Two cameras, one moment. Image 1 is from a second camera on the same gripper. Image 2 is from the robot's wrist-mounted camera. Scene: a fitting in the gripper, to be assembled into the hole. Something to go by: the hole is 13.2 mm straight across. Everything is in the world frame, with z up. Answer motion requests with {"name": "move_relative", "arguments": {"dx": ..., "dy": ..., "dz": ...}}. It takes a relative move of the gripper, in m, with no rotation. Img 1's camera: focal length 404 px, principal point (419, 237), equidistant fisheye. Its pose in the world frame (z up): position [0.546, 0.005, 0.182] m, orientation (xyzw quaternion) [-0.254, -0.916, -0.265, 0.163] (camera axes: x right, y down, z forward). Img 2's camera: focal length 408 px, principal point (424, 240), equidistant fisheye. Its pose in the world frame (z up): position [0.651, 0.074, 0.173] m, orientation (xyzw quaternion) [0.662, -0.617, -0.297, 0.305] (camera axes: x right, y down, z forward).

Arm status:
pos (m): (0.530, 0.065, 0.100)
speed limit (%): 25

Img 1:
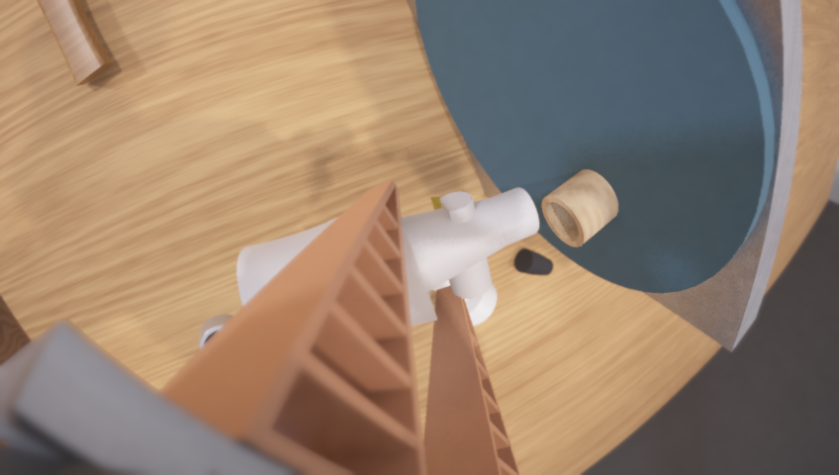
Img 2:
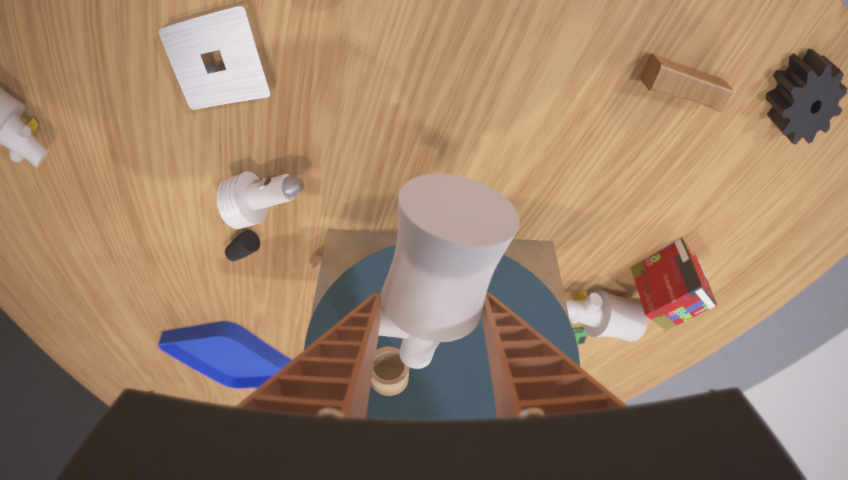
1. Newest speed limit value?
25%

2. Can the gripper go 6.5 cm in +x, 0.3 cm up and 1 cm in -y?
{"name": "move_relative", "arguments": {"dx": 0.065, "dy": -0.010, "dz": 0.003}}

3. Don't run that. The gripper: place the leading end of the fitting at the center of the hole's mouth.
{"name": "move_relative", "arguments": {"dx": -0.010, "dy": 0.011, "dz": 0.001}}
